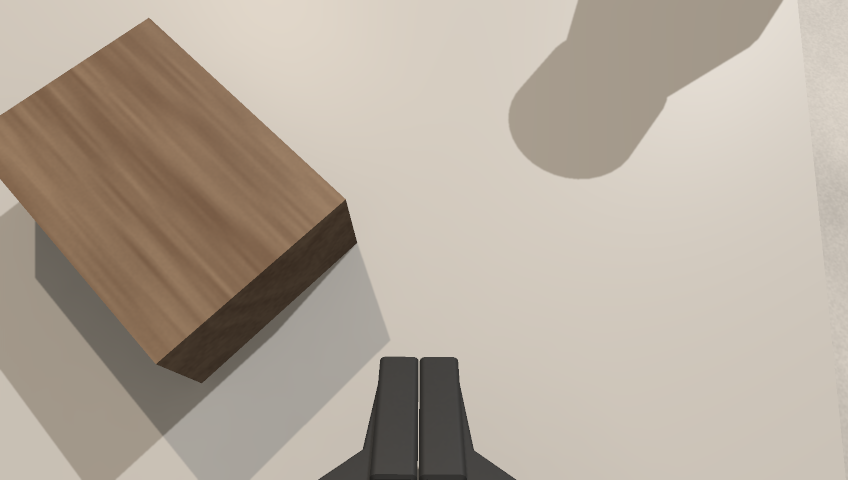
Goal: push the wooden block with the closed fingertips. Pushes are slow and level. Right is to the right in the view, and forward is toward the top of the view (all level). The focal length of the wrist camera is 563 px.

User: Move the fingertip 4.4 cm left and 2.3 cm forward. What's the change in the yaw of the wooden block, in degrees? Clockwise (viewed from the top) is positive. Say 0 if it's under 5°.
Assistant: 12

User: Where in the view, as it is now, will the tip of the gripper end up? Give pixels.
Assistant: (202, 283)

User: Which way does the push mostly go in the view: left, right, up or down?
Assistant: left

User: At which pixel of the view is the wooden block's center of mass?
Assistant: (174, 193)

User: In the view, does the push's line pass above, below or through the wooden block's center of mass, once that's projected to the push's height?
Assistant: Below it
